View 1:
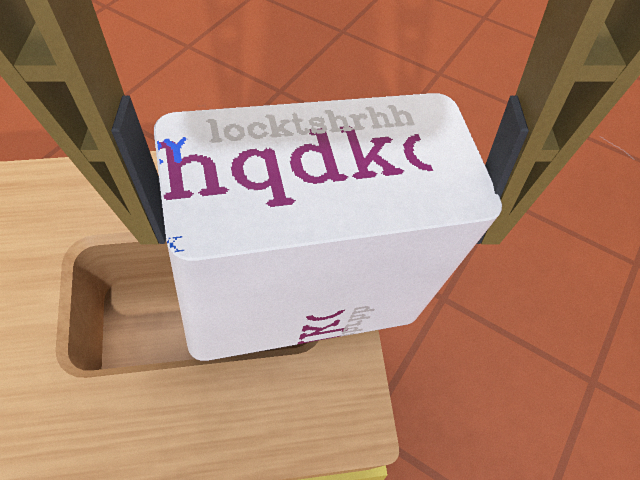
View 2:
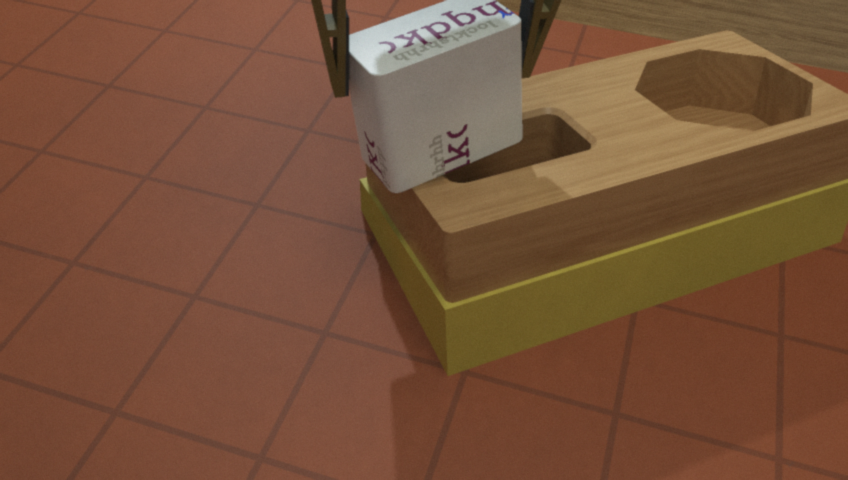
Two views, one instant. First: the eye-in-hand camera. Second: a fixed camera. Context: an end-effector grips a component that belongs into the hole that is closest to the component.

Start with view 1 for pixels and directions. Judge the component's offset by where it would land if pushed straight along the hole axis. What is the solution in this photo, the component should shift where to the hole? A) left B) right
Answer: A
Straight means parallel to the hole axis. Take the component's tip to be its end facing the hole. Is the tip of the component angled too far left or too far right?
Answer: Too far left
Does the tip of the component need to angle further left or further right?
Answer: Further right
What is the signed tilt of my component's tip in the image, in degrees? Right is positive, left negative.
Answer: -6°
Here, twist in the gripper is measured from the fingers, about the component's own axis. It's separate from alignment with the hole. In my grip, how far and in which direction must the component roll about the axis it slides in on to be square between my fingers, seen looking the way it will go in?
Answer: 13° clockwise
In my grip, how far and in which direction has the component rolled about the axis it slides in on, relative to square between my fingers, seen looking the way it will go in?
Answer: 13° counterclockwise
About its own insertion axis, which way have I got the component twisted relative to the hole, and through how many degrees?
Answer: Counterclockwise, through 6 degrees.
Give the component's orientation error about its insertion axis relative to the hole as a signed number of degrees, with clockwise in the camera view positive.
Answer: -6°
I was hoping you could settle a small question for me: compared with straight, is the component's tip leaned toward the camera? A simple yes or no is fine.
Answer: Yes
